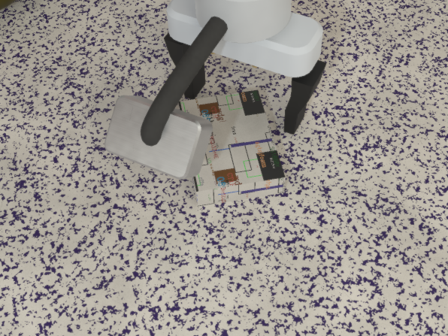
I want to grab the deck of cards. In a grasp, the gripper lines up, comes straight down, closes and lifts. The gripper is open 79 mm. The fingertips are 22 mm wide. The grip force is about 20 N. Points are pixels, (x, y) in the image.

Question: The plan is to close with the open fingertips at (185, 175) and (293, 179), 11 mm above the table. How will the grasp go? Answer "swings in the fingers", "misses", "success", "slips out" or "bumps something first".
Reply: success
